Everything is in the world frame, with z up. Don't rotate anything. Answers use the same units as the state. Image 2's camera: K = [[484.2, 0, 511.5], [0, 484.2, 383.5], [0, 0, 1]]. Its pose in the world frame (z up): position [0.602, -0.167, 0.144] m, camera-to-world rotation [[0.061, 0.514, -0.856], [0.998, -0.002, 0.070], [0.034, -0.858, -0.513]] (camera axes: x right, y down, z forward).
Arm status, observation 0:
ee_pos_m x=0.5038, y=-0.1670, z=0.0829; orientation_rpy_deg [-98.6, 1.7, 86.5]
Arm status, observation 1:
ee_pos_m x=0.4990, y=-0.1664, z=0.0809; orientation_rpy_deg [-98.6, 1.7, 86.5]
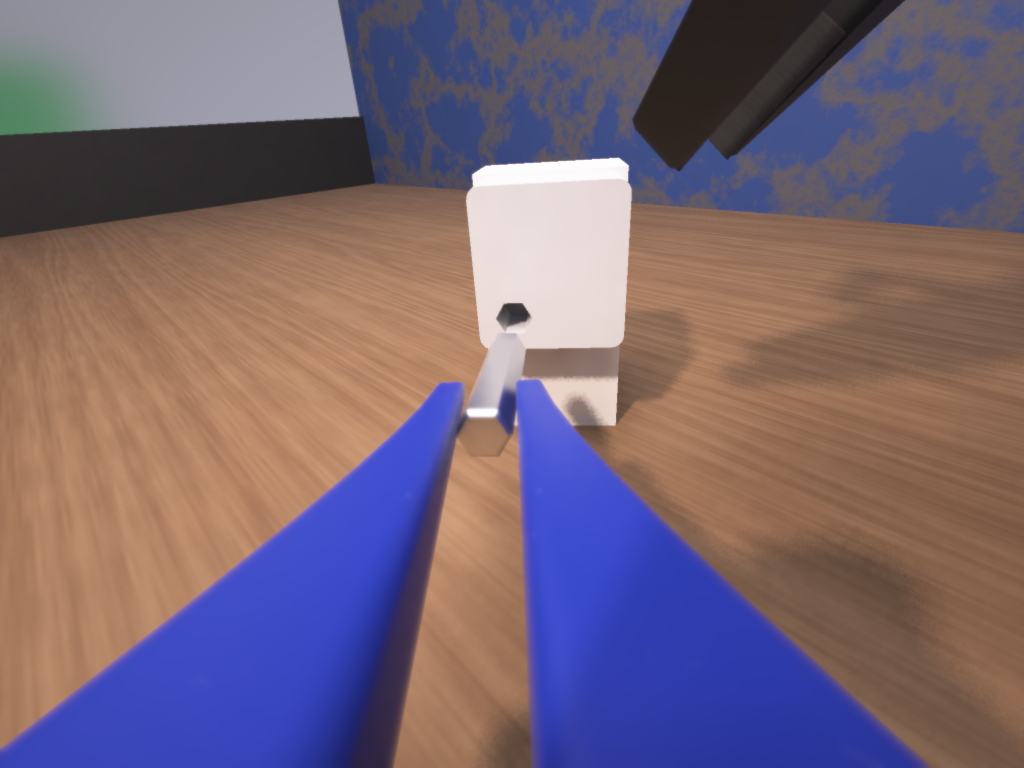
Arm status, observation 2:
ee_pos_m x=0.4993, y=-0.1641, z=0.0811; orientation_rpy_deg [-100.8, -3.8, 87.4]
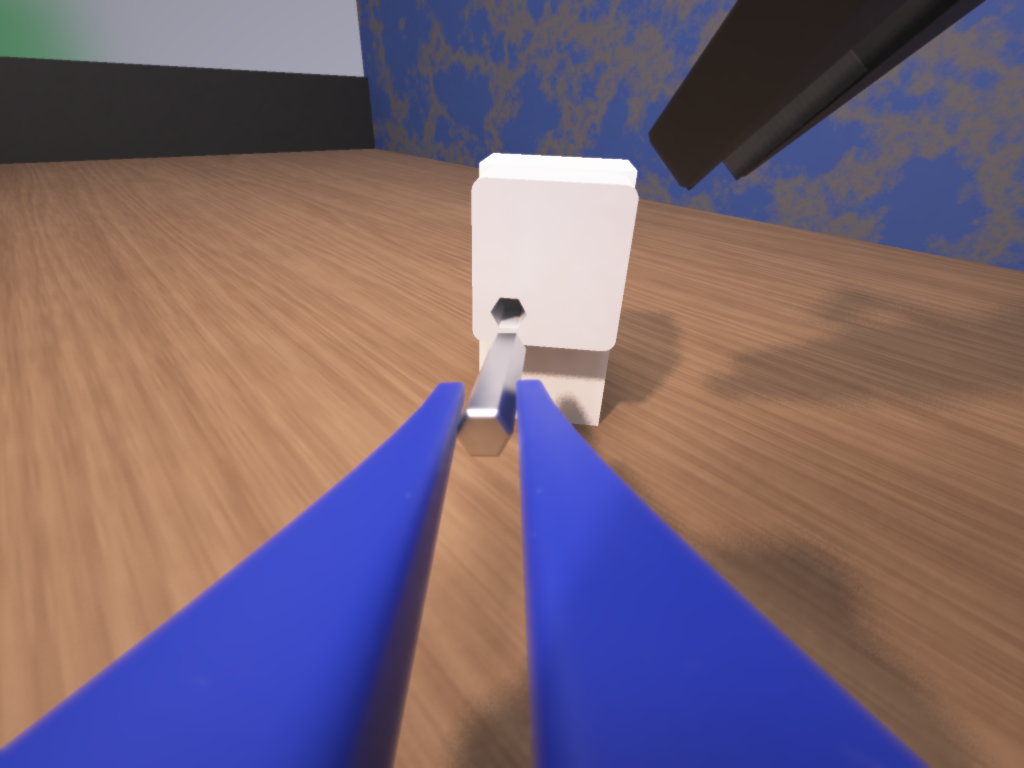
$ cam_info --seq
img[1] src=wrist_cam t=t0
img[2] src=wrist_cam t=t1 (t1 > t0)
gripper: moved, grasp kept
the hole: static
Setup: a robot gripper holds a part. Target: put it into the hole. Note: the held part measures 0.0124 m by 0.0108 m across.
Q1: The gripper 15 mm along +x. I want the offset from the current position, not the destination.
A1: x=0.0150, y=0.0000, z=0.0000
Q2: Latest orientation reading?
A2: [-100.8, -3.8, 87.4]
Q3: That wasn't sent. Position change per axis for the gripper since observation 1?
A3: x=0.0003, y=0.0023, z=0.0002
